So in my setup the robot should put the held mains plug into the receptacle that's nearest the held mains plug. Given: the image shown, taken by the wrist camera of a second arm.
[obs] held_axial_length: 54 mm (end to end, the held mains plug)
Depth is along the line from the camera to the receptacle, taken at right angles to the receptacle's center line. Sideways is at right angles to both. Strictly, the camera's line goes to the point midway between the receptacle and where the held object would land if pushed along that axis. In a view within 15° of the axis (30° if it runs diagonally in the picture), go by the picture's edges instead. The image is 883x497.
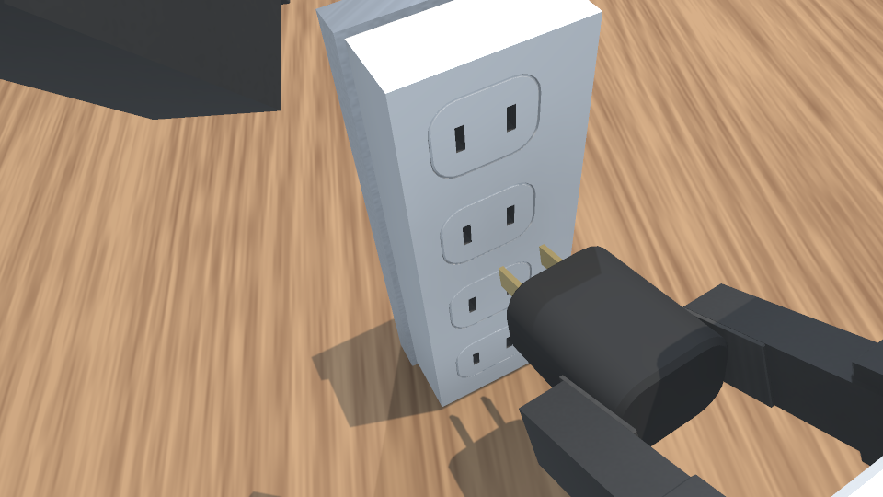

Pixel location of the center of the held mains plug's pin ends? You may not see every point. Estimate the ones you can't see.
(521, 264)
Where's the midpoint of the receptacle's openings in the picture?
(489, 225)
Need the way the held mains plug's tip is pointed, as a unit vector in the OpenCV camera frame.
[-0.48, -0.50, 0.72]
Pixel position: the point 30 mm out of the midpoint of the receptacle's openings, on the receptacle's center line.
(554, 311)
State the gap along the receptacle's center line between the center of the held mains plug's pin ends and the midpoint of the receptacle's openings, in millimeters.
8.9 mm
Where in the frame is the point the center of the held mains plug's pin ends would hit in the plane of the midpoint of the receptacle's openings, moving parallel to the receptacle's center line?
(504, 241)
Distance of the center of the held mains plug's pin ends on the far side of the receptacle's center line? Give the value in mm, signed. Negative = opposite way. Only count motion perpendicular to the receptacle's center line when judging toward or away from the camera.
10.5
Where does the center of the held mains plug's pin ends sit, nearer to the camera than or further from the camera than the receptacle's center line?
Further
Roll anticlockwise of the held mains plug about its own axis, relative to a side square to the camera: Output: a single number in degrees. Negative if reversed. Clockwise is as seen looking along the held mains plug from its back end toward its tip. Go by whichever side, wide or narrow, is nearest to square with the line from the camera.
-28
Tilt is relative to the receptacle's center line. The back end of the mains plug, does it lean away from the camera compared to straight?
No
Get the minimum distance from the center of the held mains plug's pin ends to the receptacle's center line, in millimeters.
10.5 mm
